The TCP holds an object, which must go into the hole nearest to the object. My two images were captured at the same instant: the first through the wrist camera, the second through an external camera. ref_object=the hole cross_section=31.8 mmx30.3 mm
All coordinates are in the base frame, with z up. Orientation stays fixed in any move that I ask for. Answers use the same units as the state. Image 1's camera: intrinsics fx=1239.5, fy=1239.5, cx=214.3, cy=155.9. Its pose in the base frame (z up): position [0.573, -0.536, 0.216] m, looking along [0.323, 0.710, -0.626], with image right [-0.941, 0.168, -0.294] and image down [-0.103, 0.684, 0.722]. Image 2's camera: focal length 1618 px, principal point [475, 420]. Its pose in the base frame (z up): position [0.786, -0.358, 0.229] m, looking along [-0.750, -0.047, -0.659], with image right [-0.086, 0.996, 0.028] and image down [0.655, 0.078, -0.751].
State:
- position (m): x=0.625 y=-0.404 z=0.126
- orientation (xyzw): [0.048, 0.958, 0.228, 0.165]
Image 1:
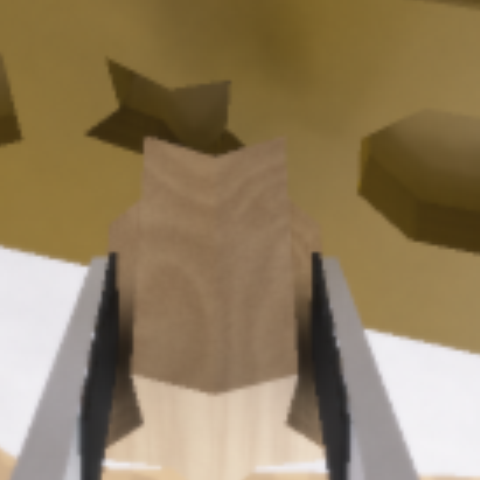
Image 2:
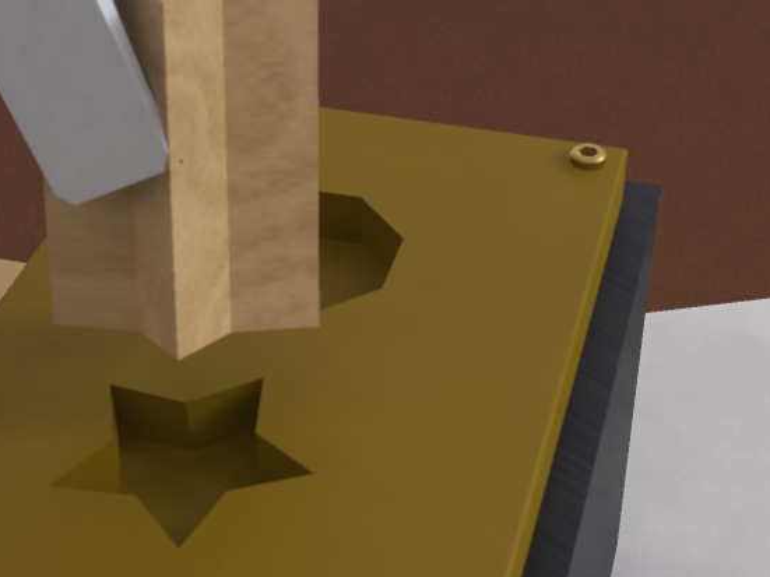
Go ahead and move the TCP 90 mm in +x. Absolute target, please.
x=0.715 y=-0.404 z=0.126
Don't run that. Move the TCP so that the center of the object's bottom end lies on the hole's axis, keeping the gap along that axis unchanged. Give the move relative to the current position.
x=0.011 y=0.000 z=0.000
